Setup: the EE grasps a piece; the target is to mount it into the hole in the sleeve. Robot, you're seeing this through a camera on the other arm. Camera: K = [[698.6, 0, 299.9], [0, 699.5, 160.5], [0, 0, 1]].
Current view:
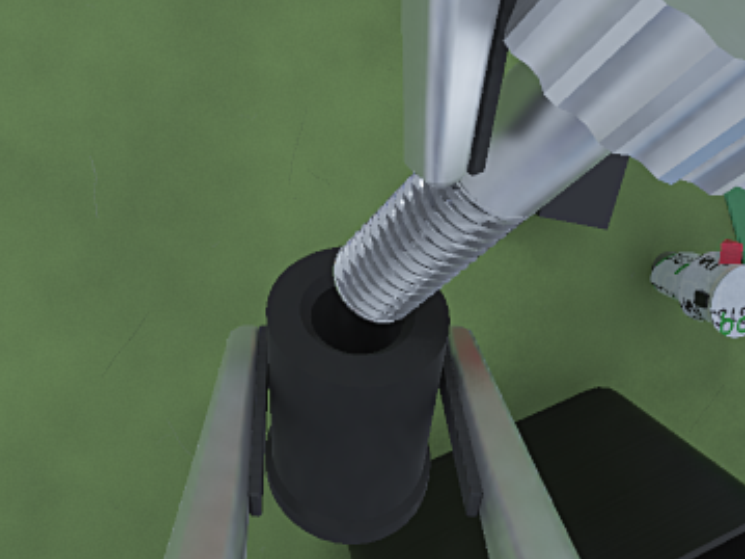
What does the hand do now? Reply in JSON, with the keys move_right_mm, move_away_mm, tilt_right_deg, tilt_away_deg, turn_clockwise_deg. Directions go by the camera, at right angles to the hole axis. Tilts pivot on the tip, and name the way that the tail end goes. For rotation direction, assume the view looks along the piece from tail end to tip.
{"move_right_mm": -2.2, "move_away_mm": 0.2, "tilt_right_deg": -25, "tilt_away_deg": 13, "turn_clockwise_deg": 0}

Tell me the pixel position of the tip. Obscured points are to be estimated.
(372, 282)

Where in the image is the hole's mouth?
(357, 309)

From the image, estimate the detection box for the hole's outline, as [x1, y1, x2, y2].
[311, 275, 404, 346]

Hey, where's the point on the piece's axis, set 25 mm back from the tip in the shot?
(451, 209)

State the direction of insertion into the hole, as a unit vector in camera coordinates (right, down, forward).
[0.00, 0.81, 0.59]

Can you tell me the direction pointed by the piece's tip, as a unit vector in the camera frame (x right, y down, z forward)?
[-0.40, 0.56, 0.73]

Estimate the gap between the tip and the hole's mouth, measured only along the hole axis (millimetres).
7.4

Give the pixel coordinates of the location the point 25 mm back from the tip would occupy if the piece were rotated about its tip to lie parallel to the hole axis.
(381, 167)

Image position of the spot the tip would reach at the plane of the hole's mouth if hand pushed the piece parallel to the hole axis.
(369, 311)
